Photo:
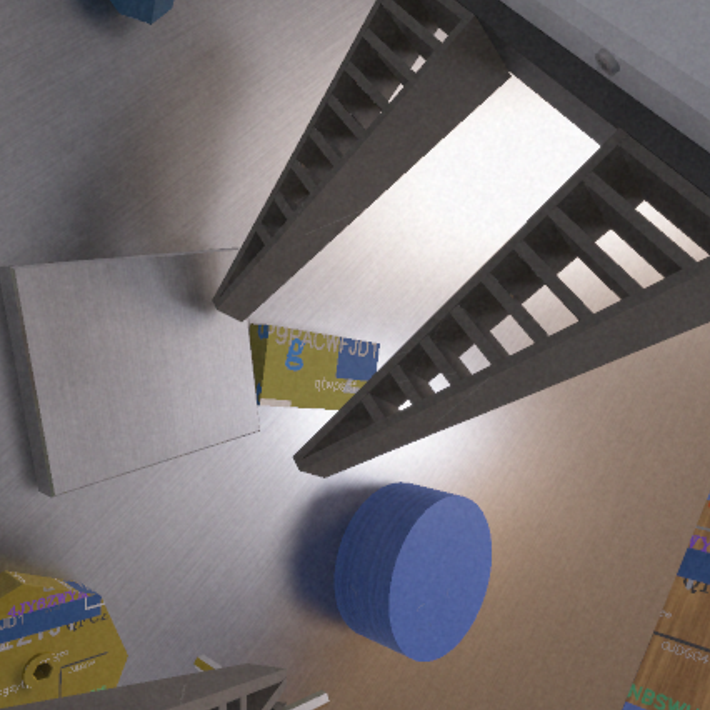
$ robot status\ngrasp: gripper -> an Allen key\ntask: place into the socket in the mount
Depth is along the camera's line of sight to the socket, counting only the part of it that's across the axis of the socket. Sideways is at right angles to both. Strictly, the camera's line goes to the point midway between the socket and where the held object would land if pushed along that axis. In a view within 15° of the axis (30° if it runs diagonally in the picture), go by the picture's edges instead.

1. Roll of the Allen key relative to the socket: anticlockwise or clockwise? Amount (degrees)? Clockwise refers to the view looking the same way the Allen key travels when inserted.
Unclear from this view: probably between 12° clockwise and 19° anticlockwise. I'd look again from closer, or from another side.
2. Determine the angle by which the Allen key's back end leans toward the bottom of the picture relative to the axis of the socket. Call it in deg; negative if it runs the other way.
1
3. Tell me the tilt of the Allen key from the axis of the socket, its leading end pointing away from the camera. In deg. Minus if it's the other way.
1
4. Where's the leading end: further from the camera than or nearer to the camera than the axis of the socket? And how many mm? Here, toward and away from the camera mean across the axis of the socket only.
Further, 15.1 mm
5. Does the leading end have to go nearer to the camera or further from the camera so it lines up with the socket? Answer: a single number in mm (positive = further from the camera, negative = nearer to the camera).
-15.1
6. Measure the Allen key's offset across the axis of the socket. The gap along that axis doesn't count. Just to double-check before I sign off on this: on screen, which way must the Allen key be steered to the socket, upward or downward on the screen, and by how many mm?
Downward, 19.5 mm
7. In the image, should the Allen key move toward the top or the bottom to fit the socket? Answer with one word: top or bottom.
bottom
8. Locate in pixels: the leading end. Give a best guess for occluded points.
[199, 661]
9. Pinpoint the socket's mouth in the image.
[42, 671]
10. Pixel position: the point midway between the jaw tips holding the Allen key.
[266, 692]
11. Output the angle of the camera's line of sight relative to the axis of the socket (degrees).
33°
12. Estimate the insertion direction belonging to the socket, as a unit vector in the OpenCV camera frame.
[-0.74, -0.08, 0.66]
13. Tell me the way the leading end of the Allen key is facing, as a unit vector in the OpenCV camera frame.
[-0.72, -0.08, 0.68]
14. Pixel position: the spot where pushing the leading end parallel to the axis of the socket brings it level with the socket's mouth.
[148, 628]
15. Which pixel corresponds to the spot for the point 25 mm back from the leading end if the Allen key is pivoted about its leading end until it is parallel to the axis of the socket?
[269, 705]
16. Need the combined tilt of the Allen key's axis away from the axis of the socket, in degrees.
2°
